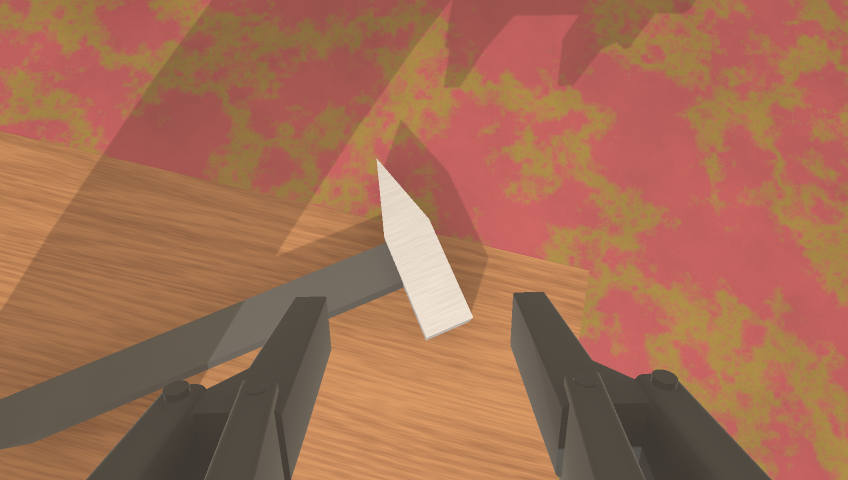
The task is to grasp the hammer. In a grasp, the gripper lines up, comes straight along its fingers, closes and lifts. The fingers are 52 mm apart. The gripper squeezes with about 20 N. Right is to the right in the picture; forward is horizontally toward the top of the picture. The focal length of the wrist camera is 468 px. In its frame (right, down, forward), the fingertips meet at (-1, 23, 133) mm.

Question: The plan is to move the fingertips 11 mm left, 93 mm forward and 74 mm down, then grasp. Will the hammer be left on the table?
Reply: Yes.
